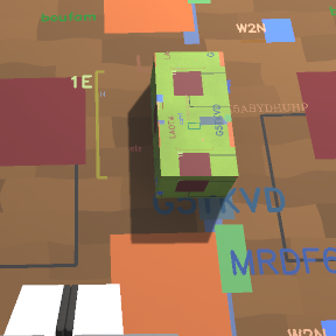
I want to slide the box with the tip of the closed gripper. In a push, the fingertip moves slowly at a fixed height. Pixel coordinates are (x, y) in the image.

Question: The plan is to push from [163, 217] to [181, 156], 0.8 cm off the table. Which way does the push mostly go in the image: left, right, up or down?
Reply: up

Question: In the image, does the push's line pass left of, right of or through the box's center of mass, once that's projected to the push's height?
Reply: Through it

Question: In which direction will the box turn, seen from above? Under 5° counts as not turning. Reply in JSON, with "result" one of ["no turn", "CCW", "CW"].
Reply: {"result": "no turn"}
